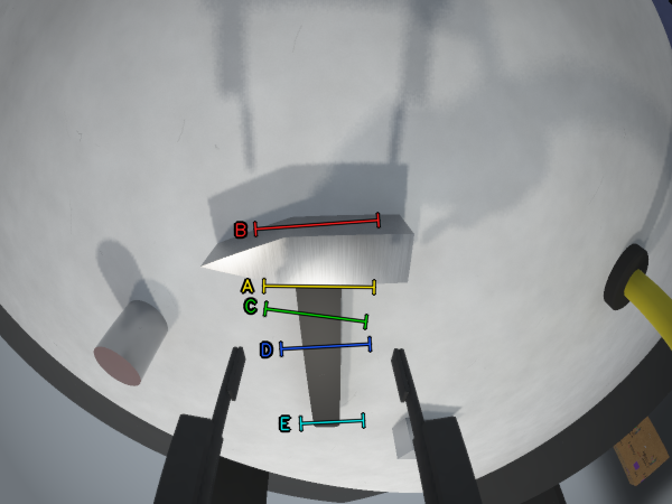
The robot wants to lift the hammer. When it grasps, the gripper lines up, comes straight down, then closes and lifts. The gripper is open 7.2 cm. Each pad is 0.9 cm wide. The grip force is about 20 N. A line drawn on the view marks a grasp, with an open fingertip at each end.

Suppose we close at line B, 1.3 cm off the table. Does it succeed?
No
